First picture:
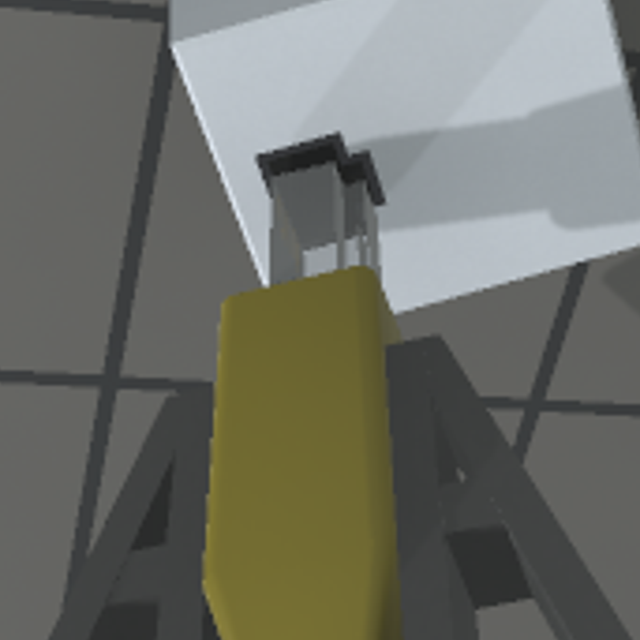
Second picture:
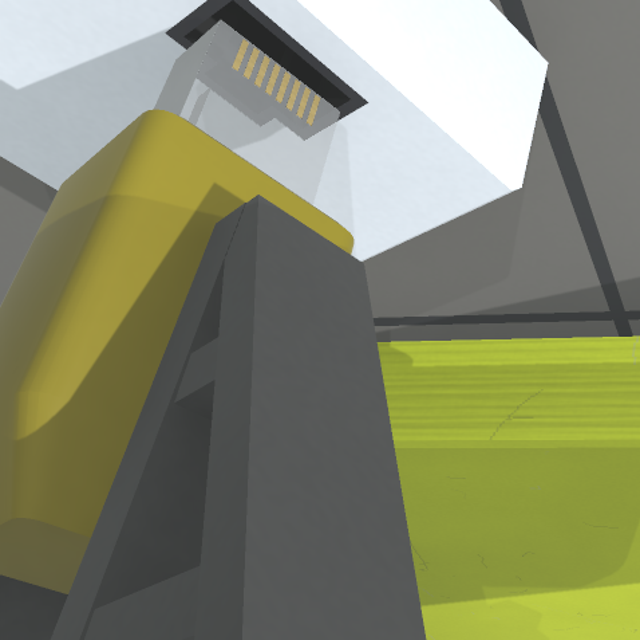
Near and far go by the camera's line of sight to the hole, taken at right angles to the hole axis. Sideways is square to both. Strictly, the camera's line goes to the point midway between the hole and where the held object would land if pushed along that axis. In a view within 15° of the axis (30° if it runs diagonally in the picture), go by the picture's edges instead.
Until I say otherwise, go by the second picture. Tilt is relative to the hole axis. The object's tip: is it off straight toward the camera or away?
Away, by 4°.

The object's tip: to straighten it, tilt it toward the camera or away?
Toward, by 4°.

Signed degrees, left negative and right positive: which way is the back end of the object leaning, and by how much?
+2°

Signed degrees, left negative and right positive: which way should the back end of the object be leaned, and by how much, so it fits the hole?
-2°

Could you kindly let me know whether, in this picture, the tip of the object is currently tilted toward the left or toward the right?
The tip is tilted toward the left.

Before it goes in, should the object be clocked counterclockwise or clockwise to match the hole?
clockwise

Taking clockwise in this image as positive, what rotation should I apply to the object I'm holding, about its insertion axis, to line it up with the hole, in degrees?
+2°

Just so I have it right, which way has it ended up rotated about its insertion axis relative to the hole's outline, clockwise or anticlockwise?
Anticlockwise
